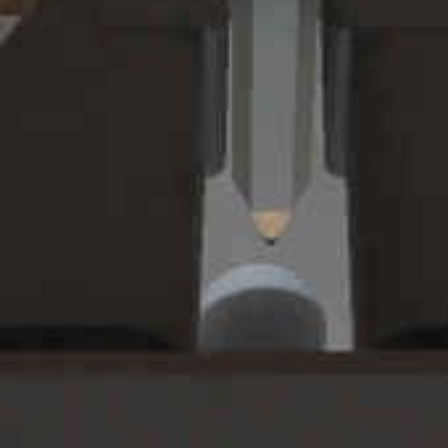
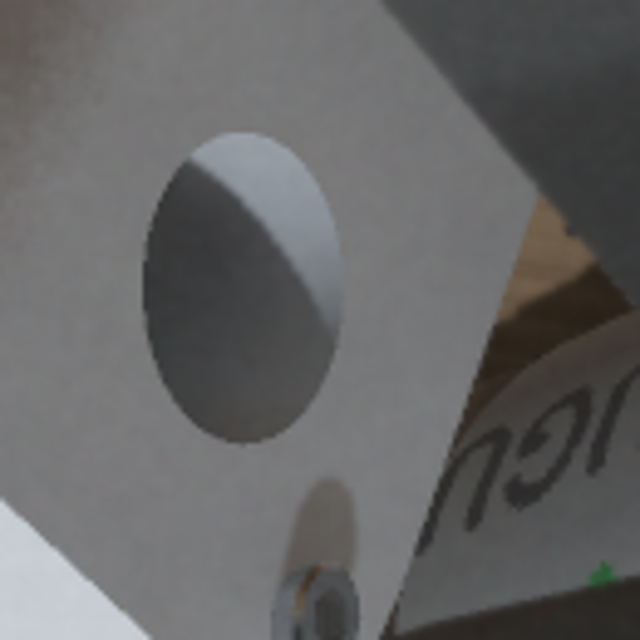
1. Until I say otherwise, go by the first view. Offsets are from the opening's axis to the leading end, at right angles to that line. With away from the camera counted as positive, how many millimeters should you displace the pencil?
0.7 mm
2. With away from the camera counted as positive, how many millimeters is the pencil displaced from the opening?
-0.7 mm
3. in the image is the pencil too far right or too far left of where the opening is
too far right
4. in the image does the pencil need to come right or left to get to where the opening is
left
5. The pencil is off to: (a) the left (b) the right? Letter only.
b
